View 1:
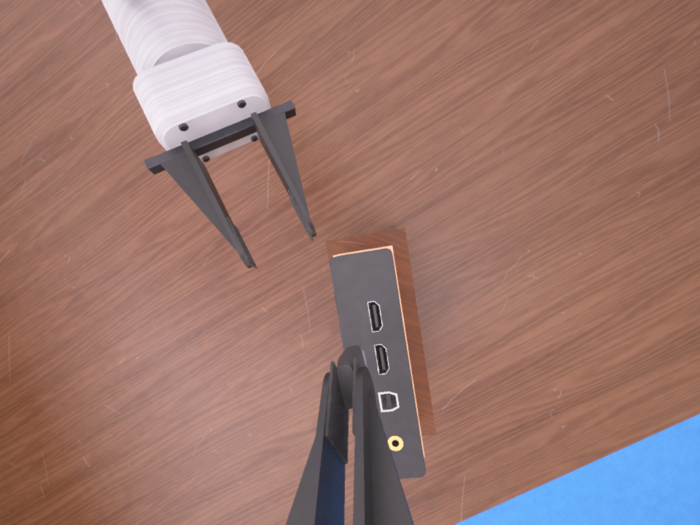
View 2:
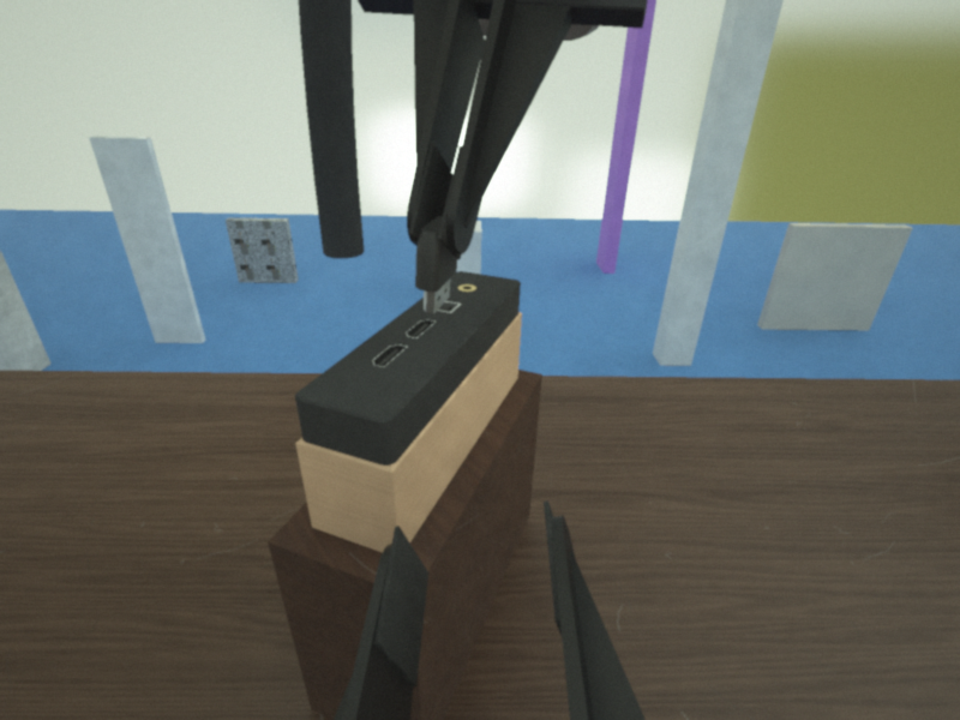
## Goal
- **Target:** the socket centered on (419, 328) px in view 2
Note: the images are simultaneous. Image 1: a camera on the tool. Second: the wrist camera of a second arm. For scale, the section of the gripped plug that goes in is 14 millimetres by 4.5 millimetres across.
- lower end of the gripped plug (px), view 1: [361, 361]
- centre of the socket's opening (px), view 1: [382, 359]
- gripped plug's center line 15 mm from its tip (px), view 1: [354, 374]
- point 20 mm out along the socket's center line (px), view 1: [380, 375]
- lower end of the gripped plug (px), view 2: [435, 304]
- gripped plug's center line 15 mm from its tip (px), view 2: [437, 262]
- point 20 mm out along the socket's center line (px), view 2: [417, 274]
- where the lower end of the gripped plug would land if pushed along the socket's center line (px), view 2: [436, 337]
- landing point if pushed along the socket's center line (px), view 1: [363, 352]

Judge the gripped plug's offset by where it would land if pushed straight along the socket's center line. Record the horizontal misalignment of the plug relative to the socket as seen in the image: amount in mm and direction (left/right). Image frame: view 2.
6 mm right

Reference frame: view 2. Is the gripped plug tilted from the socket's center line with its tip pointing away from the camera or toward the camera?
away

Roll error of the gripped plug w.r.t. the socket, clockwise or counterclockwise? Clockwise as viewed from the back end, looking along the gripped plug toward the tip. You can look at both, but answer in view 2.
counterclockwise

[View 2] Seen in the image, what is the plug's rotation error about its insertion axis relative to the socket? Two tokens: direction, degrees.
anticlockwise 4

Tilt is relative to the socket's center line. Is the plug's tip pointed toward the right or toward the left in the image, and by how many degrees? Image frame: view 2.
Toward the left, 4°

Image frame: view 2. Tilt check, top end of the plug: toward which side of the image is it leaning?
Right

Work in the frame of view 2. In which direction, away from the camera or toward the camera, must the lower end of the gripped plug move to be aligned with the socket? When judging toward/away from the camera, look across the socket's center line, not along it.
away

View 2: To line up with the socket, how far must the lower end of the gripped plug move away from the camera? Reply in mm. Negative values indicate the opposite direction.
8
